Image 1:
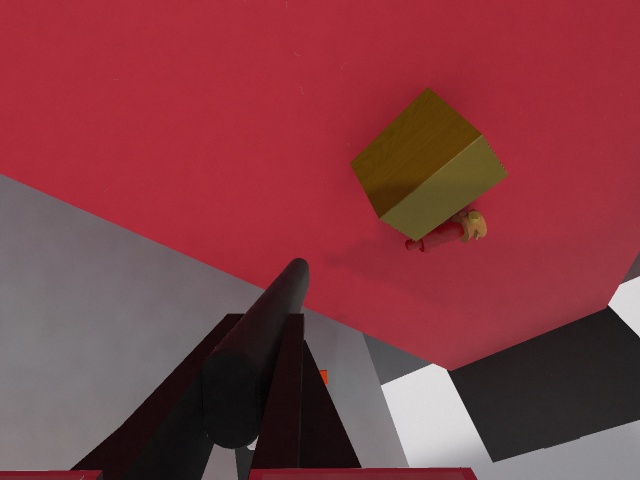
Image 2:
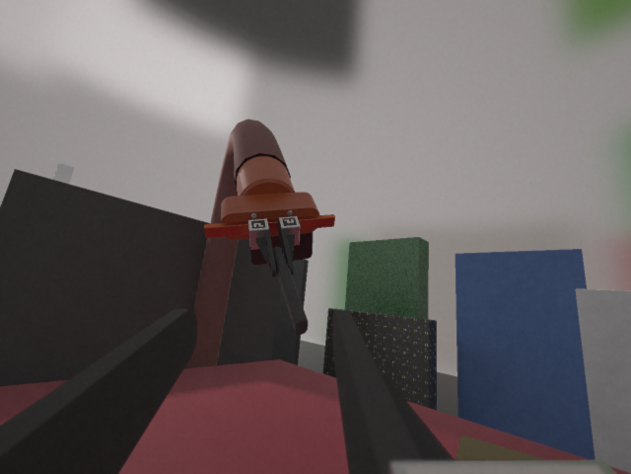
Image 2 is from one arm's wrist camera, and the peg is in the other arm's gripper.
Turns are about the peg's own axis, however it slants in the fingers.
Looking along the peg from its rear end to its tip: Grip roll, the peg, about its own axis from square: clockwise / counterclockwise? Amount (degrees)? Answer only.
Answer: Counterclockwise, 2.1°
